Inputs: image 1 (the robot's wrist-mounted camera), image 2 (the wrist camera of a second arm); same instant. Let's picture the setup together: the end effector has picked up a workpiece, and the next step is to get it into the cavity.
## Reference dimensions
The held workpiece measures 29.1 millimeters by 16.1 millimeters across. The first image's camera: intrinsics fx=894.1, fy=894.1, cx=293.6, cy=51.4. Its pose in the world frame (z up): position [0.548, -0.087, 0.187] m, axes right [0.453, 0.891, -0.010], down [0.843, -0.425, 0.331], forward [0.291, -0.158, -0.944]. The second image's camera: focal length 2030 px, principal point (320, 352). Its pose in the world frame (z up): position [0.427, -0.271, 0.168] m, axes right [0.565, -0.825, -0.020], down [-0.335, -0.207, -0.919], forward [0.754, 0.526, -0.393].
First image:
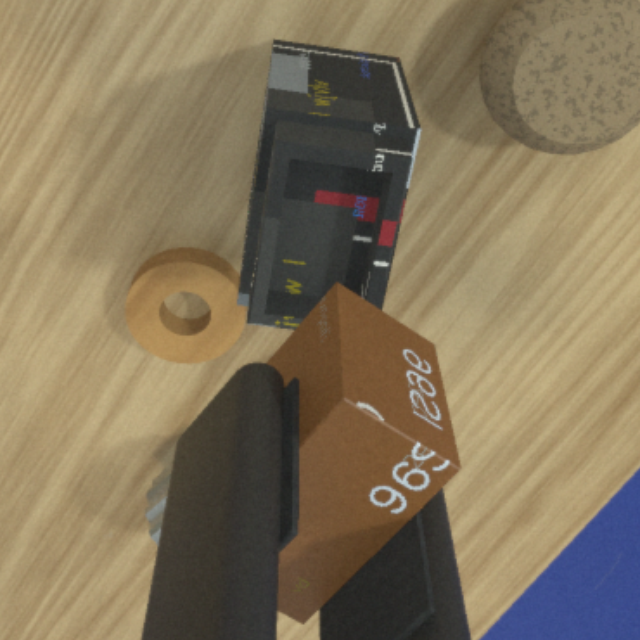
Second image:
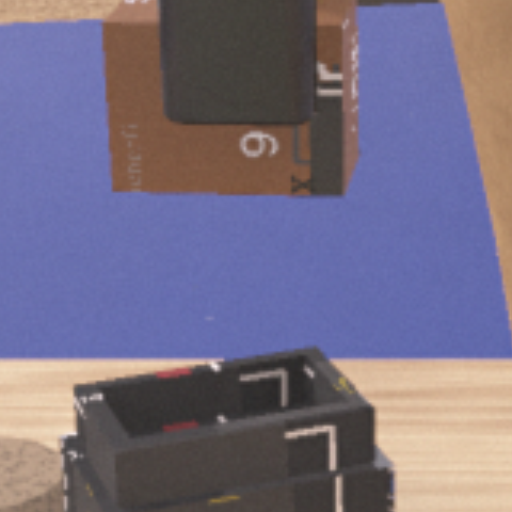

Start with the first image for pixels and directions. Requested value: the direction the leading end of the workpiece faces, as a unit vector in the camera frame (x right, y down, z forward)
[0.01, -0.33, 0.94]

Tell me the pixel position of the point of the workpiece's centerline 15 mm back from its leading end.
(321, 472)

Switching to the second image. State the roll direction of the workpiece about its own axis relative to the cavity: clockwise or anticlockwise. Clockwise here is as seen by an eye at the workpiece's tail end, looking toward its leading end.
Clockwise

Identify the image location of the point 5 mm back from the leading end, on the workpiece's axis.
(236, 136)

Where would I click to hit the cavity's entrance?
(221, 394)

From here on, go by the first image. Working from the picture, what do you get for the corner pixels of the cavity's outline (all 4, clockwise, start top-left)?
(289, 158), (392, 172), (360, 326), (264, 313)

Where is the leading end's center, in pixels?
(319, 386)

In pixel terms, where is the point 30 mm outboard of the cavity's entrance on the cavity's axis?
(332, 365)

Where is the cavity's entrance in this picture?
(326, 245)

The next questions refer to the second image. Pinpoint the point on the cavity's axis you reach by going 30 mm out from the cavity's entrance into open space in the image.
(212, 180)

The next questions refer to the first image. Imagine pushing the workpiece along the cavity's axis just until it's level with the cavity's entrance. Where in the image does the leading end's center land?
(316, 260)

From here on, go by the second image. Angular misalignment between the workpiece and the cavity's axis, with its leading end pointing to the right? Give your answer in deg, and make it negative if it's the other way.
0

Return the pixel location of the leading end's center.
(238, 174)

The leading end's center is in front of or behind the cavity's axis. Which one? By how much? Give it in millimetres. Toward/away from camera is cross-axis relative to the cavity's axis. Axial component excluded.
0.3 mm in front

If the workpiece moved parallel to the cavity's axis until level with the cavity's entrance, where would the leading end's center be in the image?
(246, 394)

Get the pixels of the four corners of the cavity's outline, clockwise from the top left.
(97, 388), (305, 354), (348, 400), (129, 438)
